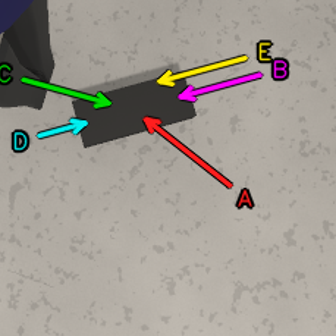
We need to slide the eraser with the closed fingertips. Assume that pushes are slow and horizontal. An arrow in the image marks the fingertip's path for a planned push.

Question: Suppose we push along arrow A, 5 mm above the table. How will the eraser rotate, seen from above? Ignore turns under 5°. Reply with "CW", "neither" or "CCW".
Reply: CCW
